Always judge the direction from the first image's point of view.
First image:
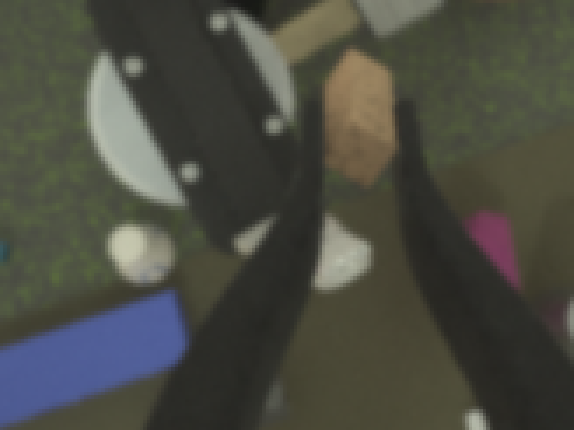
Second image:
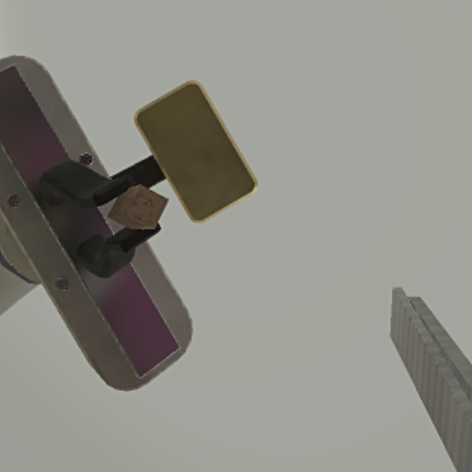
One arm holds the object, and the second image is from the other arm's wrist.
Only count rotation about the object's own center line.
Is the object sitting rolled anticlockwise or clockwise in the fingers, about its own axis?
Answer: clockwise
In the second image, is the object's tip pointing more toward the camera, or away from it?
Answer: toward
